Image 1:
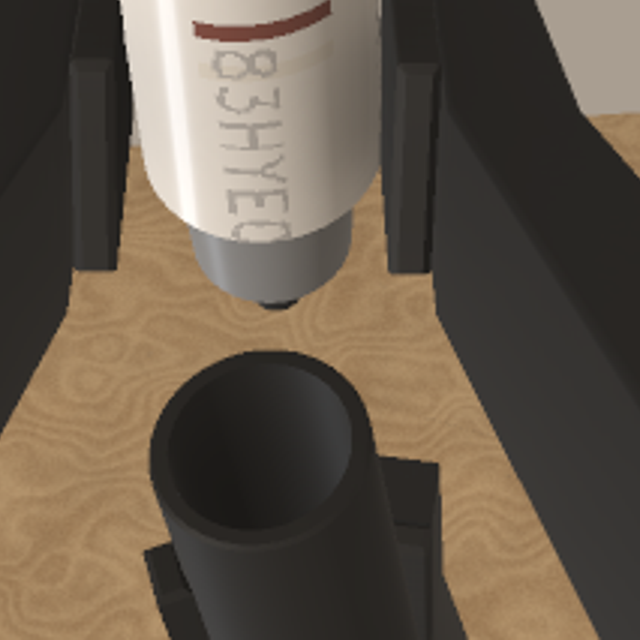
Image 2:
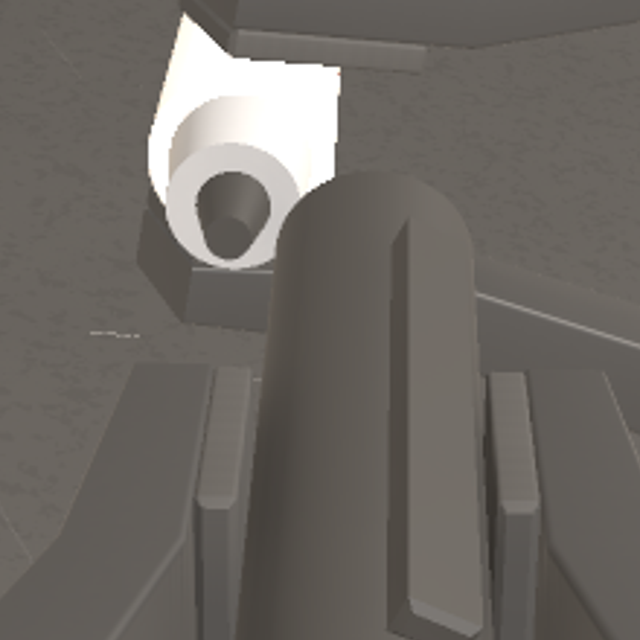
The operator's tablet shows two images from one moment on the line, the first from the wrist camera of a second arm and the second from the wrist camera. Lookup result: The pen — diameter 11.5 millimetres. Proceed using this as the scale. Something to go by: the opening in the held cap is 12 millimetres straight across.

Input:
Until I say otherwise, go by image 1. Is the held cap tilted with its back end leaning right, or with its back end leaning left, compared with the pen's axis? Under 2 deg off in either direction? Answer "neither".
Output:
Right
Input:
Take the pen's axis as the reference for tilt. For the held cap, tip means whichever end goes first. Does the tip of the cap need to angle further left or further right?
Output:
Further right
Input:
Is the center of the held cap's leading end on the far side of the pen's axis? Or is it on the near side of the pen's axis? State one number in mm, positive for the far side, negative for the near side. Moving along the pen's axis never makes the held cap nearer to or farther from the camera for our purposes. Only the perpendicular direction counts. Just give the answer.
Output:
-11
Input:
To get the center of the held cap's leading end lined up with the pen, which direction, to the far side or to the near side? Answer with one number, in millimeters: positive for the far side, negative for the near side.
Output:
11
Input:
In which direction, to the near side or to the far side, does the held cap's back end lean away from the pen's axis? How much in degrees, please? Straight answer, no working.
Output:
Near side, 1.1 deg
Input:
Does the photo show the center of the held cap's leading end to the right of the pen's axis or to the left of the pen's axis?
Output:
Left
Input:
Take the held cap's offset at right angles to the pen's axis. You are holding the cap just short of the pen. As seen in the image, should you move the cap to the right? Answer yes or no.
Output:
Yes
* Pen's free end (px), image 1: [277, 289]
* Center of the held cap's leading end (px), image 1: [259, 444]
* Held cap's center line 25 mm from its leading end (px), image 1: [311, 624]
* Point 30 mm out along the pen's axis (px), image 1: [298, 509]
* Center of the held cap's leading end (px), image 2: [374, 257]
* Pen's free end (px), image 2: [228, 238]
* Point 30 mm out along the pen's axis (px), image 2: [197, 427]
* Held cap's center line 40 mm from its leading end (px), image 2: [365, 587]
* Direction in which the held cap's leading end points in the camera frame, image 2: [-0.02, -0.51, 0.86]
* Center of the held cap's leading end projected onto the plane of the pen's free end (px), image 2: [374, 249]
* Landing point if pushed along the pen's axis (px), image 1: [258, 432]
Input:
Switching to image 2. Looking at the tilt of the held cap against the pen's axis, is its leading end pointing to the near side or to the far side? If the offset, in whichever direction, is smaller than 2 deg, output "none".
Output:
Near side
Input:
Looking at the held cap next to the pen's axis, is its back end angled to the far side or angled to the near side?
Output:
Far side
